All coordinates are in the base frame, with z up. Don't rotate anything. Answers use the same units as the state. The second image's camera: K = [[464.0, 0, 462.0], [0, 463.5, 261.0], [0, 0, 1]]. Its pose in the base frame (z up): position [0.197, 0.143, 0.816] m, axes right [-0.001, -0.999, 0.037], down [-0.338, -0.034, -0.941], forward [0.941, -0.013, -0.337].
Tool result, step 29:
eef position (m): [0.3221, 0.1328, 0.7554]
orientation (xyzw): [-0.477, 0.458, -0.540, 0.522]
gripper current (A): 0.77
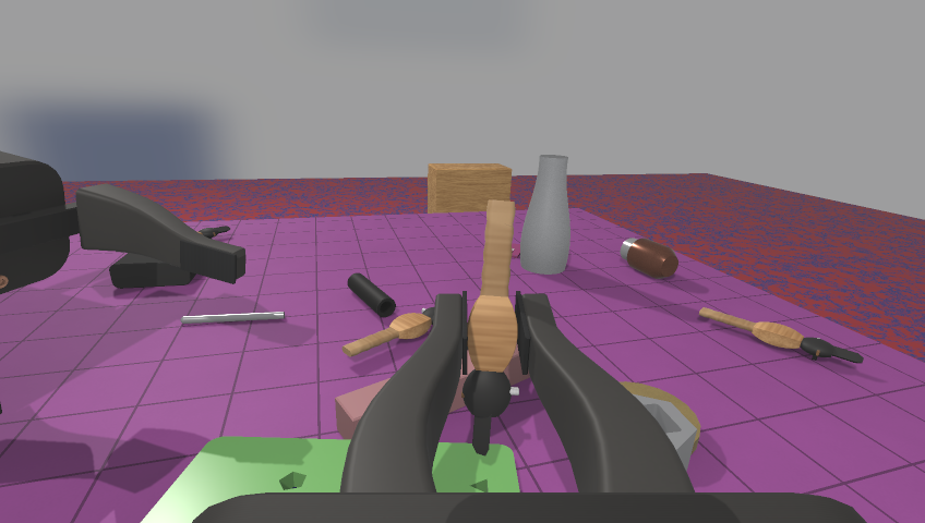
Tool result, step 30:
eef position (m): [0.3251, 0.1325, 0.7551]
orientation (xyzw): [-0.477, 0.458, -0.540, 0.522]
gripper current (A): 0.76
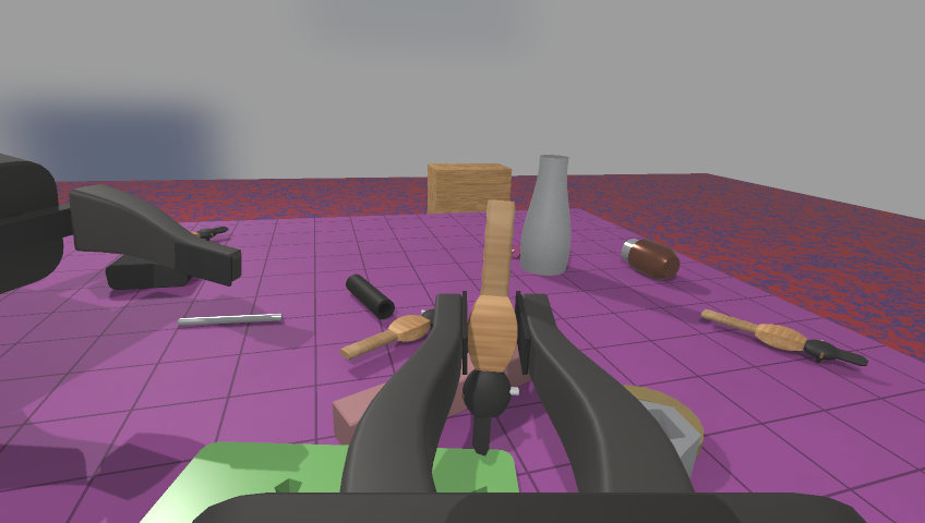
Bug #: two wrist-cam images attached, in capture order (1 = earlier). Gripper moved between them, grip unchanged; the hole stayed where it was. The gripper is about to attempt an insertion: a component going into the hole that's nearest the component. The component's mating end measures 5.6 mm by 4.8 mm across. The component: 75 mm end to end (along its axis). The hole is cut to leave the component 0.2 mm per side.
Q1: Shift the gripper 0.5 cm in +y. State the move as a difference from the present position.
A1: [0.0000, 0.0050, 0.0000]

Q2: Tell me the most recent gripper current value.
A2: 0.76 A

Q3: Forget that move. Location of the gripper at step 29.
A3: [0.3221, 0.1328, 0.7554]
